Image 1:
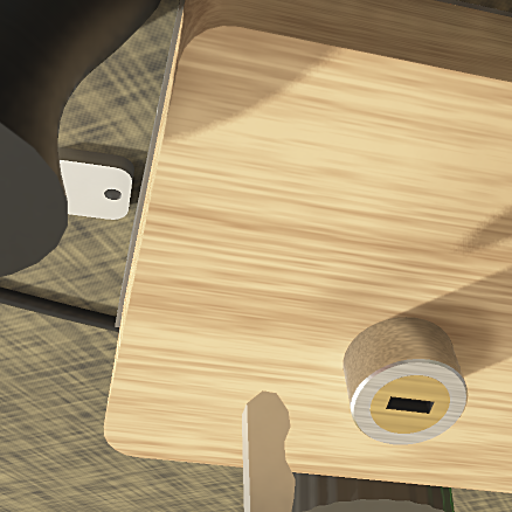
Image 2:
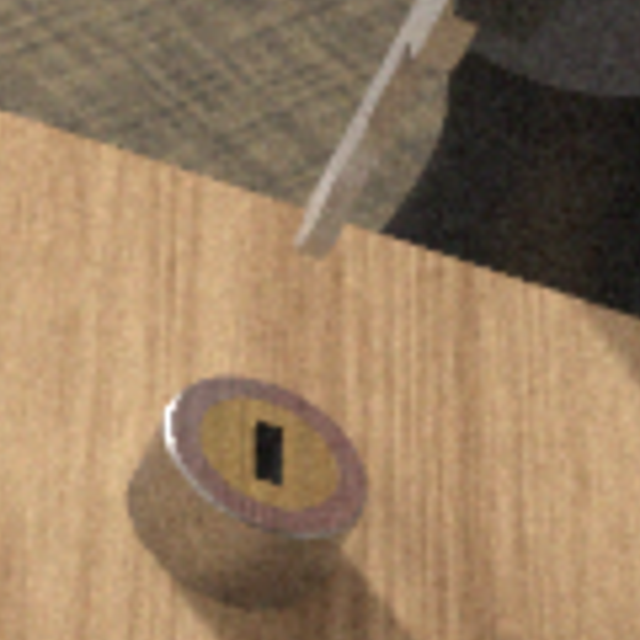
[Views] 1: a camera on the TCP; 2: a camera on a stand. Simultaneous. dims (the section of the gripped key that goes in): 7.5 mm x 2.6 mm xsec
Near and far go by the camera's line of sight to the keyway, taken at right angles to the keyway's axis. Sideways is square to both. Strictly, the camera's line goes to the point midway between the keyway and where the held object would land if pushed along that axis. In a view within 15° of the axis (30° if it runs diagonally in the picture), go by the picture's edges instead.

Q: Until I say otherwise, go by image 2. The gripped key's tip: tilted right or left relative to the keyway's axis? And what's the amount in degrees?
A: 0.0°
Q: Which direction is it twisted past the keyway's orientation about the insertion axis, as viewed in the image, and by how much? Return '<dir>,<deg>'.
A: clockwise,4.7
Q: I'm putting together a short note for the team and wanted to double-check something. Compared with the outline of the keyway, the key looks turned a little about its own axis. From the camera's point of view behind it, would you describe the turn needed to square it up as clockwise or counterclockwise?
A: Counterclockwise
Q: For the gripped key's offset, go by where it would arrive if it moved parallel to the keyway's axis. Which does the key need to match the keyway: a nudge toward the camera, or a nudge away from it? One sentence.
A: It needs a nudge toward the camera.
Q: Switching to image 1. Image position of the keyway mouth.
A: [410, 405]
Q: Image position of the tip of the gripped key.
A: [267, 397]
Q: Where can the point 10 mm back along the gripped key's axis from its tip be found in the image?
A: [270, 452]
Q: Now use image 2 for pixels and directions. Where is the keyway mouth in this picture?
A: [268, 453]
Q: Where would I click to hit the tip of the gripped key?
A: [308, 249]
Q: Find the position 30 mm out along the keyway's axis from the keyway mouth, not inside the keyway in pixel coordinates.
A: [396, 220]
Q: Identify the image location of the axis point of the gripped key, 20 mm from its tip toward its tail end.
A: [390, 96]
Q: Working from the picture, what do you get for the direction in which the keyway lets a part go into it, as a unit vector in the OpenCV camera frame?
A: [-0.32, 0.76, 0.57]
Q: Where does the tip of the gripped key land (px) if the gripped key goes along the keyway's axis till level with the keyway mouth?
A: [293, 277]
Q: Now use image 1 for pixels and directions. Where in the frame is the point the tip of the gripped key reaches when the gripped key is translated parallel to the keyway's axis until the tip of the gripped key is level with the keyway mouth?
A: [265, 378]
